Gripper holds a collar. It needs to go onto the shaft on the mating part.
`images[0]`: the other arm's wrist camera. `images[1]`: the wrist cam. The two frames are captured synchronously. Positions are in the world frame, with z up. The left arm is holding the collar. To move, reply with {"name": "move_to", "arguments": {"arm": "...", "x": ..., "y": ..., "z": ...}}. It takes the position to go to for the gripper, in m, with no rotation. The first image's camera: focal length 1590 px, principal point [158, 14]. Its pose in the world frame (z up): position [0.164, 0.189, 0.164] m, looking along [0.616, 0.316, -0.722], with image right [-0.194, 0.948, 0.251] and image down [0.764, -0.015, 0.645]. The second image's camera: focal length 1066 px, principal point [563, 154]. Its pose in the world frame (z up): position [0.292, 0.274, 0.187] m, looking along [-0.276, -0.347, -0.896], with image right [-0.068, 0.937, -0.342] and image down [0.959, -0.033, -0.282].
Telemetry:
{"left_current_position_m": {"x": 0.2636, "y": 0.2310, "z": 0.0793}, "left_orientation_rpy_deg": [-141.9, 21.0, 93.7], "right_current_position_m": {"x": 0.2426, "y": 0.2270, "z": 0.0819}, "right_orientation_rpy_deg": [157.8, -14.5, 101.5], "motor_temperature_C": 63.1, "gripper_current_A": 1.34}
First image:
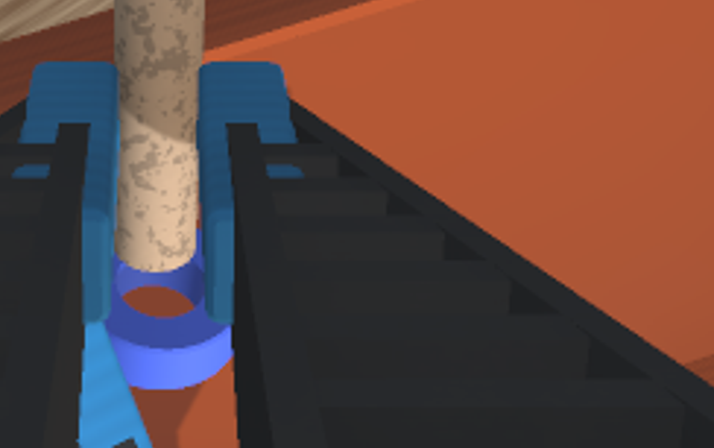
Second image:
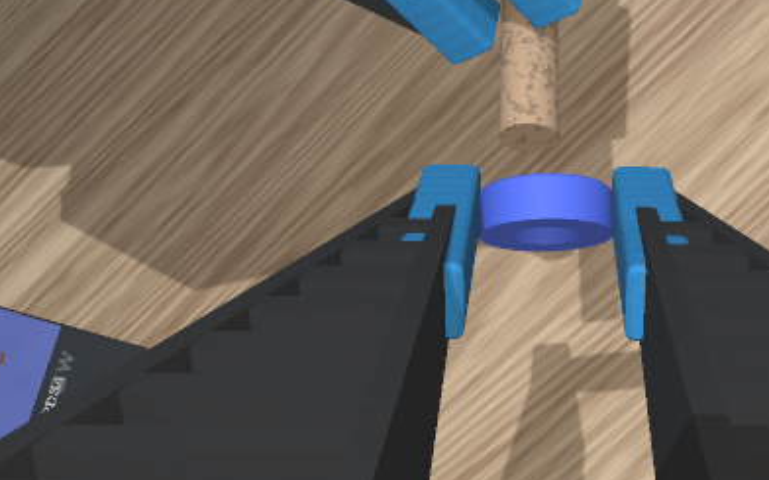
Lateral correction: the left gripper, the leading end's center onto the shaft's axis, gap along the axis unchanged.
{"name": "move_to", "arguments": {"arm": "left", "x": 0.2634, "y": 0.2298, "z": 0.0813}}
